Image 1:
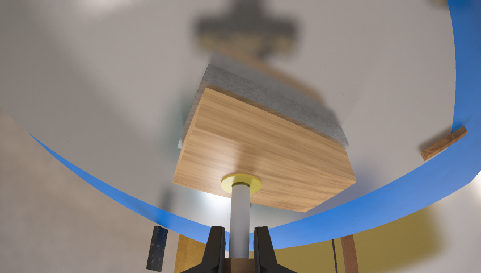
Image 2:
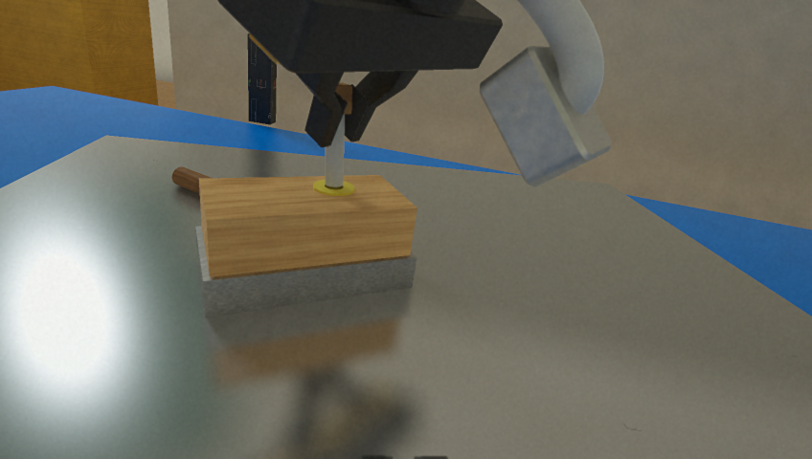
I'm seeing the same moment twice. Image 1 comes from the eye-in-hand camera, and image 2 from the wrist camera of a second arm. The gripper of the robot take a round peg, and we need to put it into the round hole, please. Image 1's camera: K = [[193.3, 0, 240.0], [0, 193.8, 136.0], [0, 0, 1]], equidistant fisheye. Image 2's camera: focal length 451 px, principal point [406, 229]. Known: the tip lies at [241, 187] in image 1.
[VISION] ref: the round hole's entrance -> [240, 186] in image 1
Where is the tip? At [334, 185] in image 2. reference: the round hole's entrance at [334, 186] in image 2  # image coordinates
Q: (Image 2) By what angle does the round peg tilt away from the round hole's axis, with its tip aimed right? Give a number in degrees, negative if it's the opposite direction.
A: +3
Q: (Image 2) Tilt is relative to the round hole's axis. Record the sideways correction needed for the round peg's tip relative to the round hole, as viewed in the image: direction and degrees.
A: Left, 3°
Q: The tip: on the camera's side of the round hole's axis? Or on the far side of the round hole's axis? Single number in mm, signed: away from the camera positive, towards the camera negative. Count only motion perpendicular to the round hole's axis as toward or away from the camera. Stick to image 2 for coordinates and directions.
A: -0.1
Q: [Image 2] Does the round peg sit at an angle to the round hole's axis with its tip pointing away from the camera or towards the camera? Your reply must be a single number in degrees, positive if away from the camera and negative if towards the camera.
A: -3
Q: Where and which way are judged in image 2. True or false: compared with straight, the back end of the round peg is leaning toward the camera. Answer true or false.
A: false
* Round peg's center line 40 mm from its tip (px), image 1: [238, 263]
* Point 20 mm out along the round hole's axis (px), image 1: [239, 221]
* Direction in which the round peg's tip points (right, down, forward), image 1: [0.03, -0.78, 0.63]
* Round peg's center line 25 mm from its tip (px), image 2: [334, 137]
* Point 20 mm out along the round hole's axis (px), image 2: [336, 149]
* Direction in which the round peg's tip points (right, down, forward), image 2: [-0.07, 0.93, 0.37]
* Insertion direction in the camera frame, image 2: [-0.13, 0.90, 0.41]
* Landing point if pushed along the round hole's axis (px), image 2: [334, 186]
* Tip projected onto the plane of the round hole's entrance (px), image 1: [241, 186]
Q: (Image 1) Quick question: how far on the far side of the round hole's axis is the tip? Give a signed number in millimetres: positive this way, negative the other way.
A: 0.0
